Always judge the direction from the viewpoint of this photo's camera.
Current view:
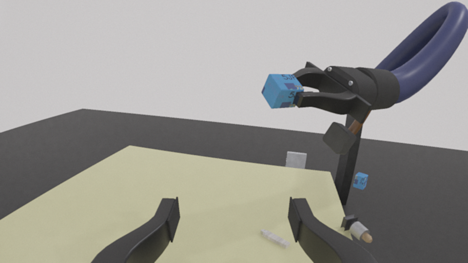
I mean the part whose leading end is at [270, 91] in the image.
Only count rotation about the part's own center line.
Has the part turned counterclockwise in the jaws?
No
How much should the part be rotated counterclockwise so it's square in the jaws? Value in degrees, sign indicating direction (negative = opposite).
12
